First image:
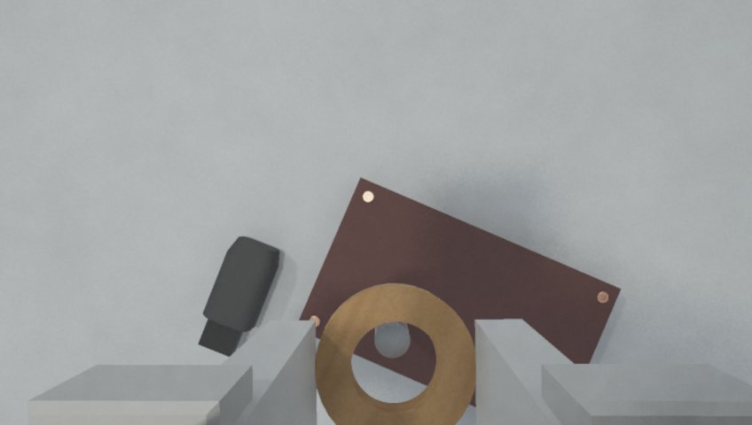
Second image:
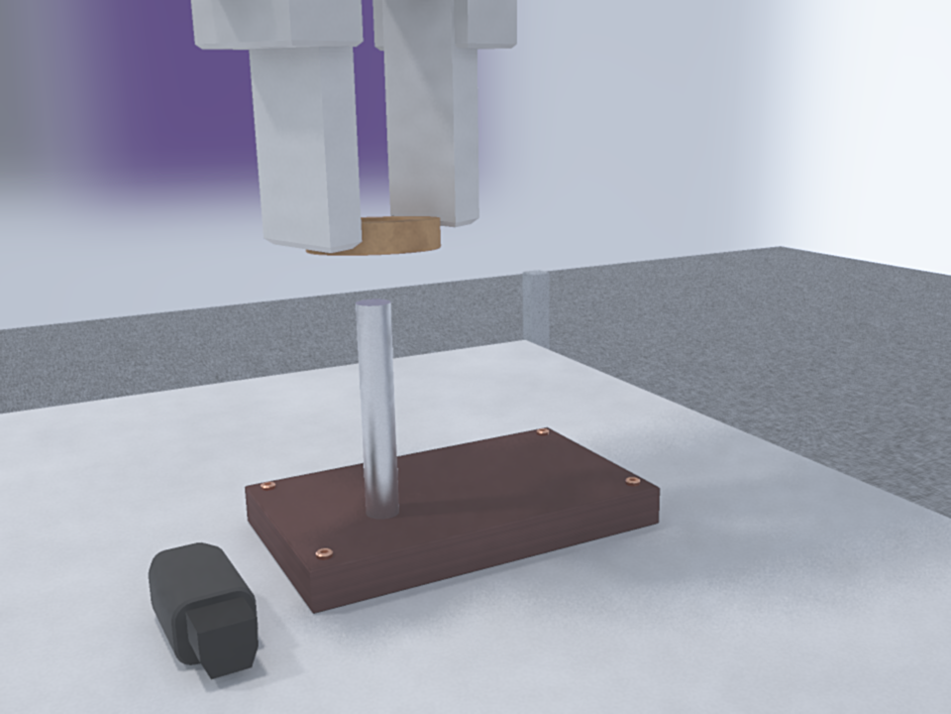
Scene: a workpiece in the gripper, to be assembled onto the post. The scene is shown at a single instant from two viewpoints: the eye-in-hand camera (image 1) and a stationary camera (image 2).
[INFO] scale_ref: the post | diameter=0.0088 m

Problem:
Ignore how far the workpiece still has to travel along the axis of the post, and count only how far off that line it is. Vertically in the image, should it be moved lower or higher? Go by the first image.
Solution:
Higher

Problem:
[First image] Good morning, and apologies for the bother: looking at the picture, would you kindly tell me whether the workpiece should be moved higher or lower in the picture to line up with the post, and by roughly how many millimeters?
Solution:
Higher, by 1.0 mm

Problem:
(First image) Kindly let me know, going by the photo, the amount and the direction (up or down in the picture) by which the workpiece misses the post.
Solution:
Down, 1.0 mm

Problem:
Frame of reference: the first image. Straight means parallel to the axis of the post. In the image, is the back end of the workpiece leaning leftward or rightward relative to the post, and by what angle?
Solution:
Rightward, 3°

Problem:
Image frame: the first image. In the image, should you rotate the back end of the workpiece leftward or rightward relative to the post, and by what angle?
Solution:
Leftward, 3°

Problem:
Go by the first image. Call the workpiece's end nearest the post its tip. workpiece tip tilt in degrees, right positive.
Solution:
-3

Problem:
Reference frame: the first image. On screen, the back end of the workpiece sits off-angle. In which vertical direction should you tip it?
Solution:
Down

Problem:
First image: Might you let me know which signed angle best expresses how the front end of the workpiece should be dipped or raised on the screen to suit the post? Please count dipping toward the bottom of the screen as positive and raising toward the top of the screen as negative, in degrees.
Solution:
-3°

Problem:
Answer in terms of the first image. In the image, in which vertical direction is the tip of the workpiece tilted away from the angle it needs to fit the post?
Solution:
Down
